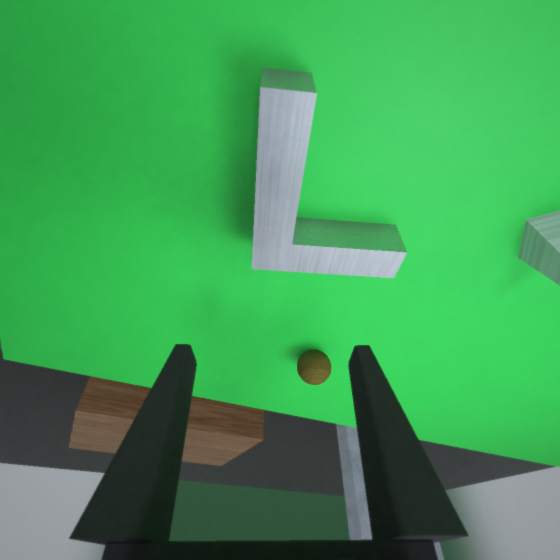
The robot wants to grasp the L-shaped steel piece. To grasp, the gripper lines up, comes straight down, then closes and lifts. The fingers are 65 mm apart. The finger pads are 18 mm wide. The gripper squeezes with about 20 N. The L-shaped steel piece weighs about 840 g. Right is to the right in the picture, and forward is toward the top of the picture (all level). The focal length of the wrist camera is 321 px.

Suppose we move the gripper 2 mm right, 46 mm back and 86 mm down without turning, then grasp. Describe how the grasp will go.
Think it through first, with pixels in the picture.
Open fingertips: (230, 276) and (323, 277)
Their height above the table: 17 mm
Way in: clear.
Between the pads: nothing. They close 6 mm to the side of it.
Answer: The fingers miss it, and close on air.
